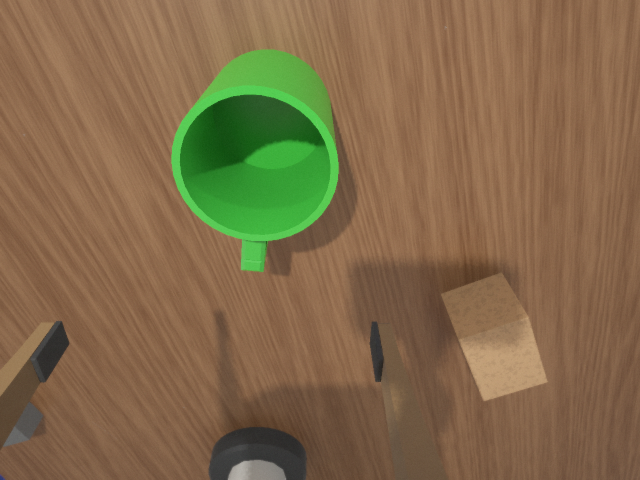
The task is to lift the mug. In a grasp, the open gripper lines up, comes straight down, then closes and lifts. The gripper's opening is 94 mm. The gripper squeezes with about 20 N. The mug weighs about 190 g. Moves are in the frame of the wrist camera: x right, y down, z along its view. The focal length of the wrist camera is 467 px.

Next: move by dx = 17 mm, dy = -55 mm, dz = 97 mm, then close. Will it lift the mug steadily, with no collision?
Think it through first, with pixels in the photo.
Open fingertips: [202, 187] and [383, 188]
Their height above the table: 52 mm
Way in: clear.
The fingers overlap it by 32 mm from their tips.
Width at the pads: 53 mm
Once gripped, the pads press on it head-on.
Weight: about 190 g
Center of mass: [264, 146], 17 mm horizontally from the middle of where it's gripped
The pads can hold that.
Answer: Yes
